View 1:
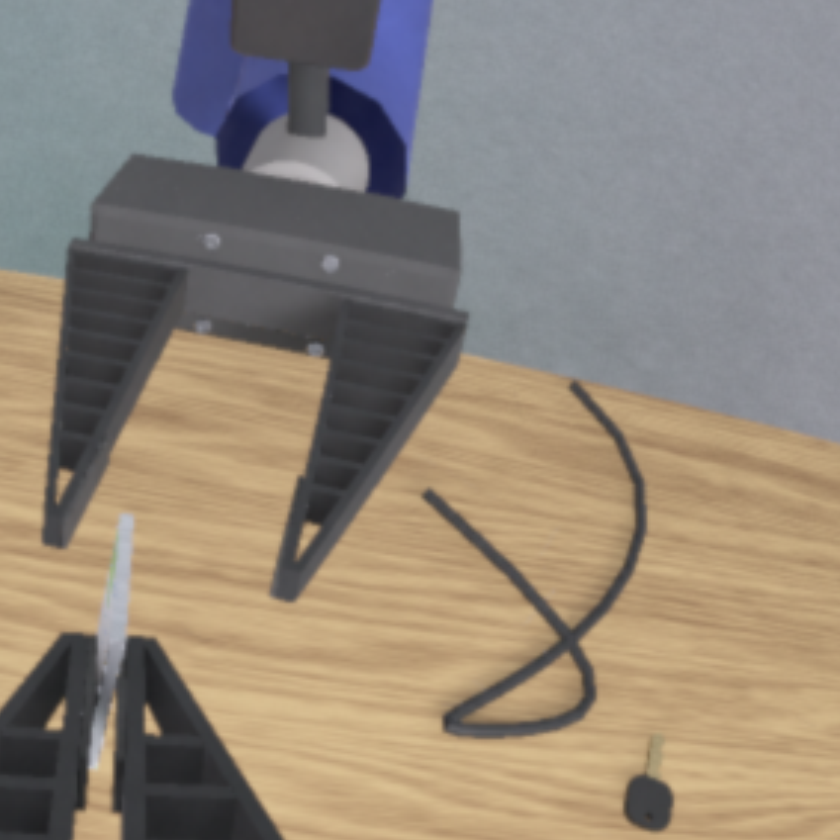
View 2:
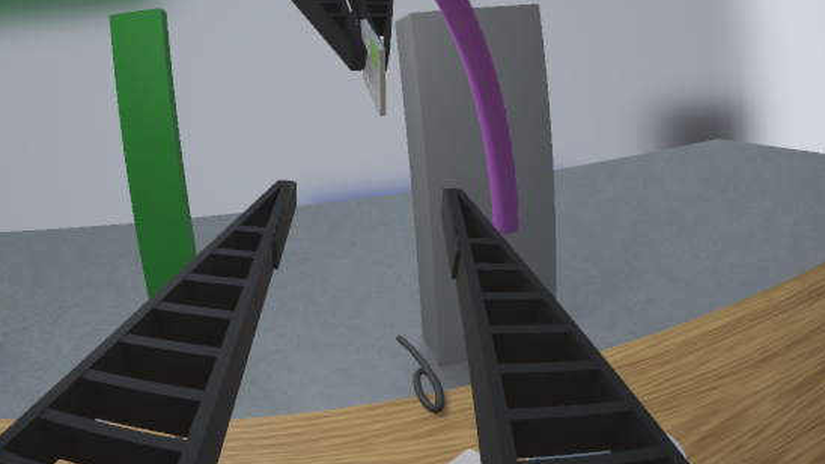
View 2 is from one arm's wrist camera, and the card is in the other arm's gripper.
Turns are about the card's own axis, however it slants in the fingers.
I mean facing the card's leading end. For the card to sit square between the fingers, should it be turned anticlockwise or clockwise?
clockwise
